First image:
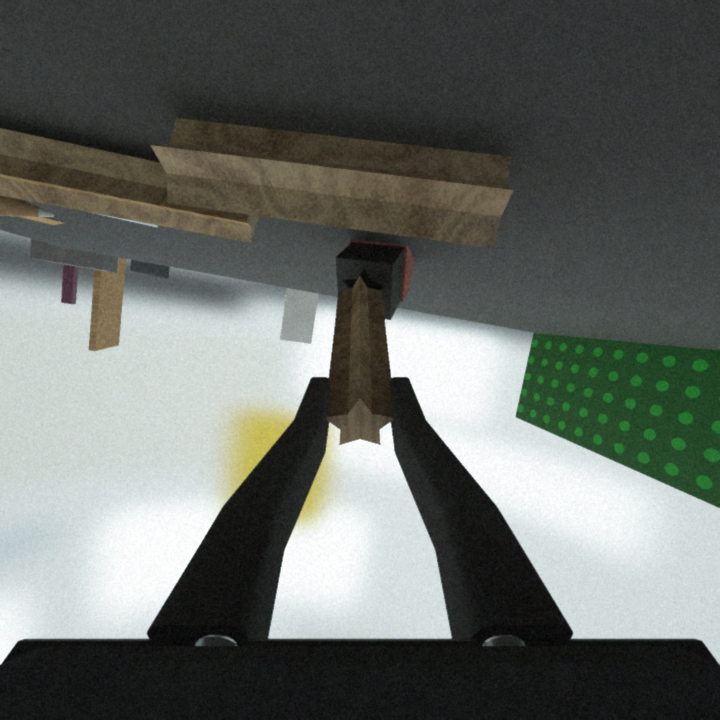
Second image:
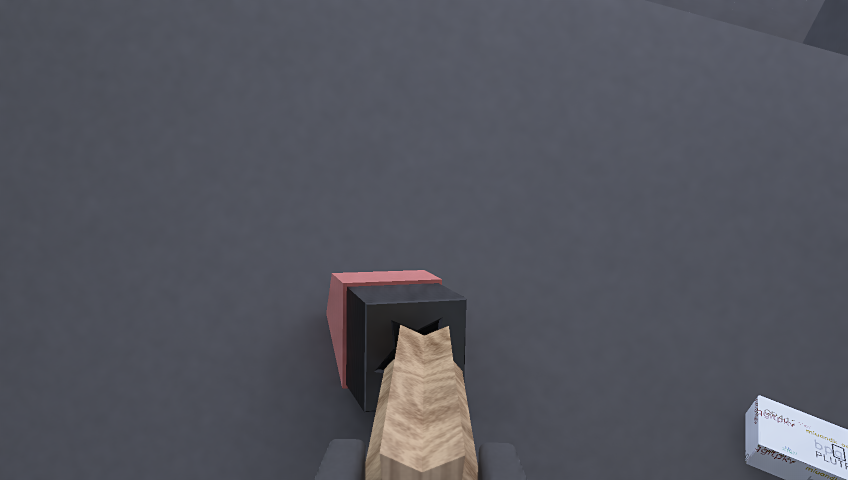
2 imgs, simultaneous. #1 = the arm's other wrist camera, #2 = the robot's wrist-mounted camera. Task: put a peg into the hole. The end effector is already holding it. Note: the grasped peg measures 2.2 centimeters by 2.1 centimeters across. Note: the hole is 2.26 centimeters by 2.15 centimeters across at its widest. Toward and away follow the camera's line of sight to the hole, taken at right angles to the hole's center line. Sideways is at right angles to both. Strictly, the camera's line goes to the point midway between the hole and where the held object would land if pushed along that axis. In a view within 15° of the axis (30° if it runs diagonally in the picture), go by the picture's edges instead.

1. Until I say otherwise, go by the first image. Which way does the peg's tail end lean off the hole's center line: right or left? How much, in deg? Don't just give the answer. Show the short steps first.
Leading end at (359, 297)
50 mm back along its center line: (359, 354)
If it were straight, that would be at (321, 350)
The difference has a component of 33.2 px right
At about 2.5 px/mm, that's 33.2 / 2.5 = 13.3 mm
Its tail end leans asin(13.3 / 50) = 15° that way, so its leading end points left
Final answer: Right, 15 degrees
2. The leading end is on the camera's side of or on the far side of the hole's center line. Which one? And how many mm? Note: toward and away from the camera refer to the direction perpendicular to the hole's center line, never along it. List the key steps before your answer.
The first image: leading end at (359, 297), hole at (363, 289)
The second image: leading end at (423, 357), hole at (416, 354)
Let g be the gap along the axis, d the offset away from the first image's camera, and s the offset to the right in the first image
s ≈ 0.5 mm
In the first image it looks 4.1 mm out along the axis: 0.5 g + 0.86 d = 4.1
In the second image it looks -0.8 mm across the axis (down is positive): -0.98 d + 0.19 s = -0.8
Solving: g = 6.6 mm, d = 0.9 mm
Final answer: Far side, 0.9 mm
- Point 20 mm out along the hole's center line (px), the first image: (351, 306)
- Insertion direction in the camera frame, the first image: [0.31, -0.57, 0.76]
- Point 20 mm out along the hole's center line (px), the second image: (438, 375)
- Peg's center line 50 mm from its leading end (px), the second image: (422, 423)
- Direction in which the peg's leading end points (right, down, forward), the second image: [0.00, -0.11, 0.99]
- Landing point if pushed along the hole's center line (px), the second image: (416, 351)
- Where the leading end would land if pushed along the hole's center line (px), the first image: (363, 291)
